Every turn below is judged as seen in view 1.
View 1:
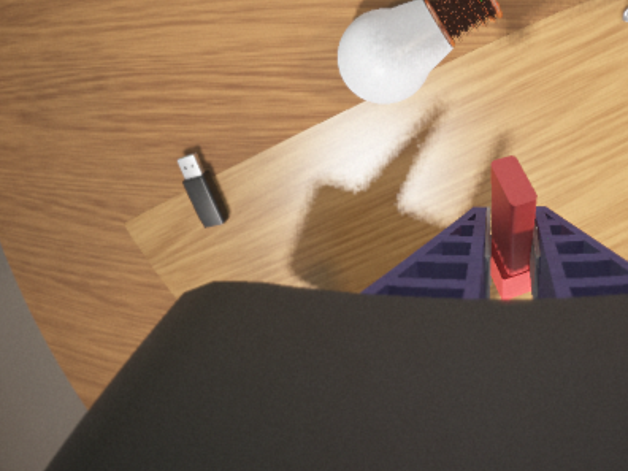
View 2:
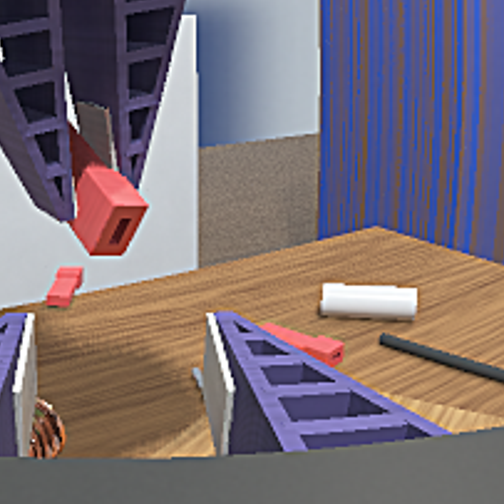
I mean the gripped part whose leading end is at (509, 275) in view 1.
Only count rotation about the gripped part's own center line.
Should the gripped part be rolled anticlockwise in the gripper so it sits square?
no

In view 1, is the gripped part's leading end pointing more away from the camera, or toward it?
away

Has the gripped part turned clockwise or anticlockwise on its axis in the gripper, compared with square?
anticlockwise
